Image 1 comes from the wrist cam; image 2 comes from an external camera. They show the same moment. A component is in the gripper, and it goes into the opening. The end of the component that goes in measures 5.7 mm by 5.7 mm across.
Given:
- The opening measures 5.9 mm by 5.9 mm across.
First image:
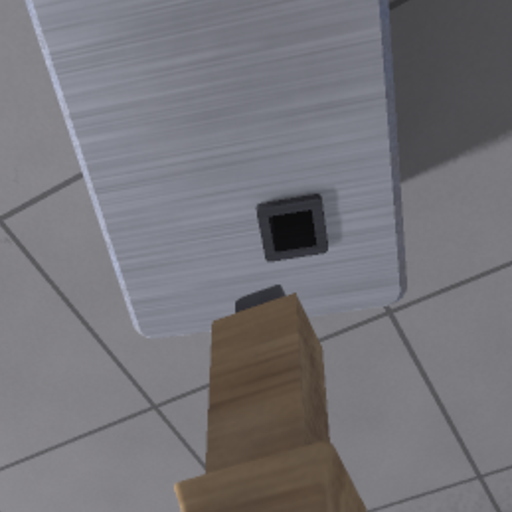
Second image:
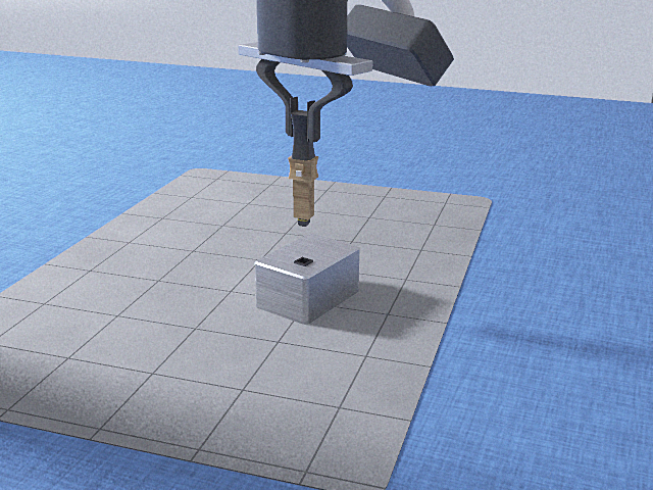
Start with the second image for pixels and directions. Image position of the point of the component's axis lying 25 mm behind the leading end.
(303,186)
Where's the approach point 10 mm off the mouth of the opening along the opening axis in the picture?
(303,245)
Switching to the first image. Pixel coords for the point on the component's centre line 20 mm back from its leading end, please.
(269,422)
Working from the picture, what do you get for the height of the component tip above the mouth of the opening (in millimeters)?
21 mm
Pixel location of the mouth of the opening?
(292,231)
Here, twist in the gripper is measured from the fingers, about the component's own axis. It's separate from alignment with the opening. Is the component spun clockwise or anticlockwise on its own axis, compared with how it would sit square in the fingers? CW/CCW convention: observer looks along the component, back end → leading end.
Anticlockwise
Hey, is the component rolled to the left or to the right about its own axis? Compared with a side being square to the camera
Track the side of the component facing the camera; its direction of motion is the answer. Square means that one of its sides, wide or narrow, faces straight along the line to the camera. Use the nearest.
Left
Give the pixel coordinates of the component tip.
(267,303)
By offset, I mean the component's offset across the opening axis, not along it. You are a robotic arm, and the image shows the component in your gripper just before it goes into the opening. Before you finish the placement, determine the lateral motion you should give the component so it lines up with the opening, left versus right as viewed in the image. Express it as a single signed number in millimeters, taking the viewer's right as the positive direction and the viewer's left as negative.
+4 mm
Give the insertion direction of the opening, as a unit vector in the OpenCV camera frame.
[0.06, -0.72, 0.69]
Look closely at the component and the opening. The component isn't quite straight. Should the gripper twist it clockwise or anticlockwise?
clockwise
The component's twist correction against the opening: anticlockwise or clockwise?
The twist correction is clockwise.
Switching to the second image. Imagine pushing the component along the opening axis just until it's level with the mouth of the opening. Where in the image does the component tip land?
(304,257)
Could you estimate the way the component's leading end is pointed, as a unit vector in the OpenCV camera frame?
[0.00, 0.92, 0.38]
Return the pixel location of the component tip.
(303,225)
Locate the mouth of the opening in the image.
(303,260)
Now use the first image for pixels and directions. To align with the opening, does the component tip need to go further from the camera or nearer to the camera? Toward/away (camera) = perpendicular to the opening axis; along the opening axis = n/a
Further
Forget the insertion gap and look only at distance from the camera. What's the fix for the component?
Move it away from the camera.
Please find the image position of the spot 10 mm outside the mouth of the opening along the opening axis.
(295,274)
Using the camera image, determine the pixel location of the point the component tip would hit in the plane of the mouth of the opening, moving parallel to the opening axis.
(265,205)
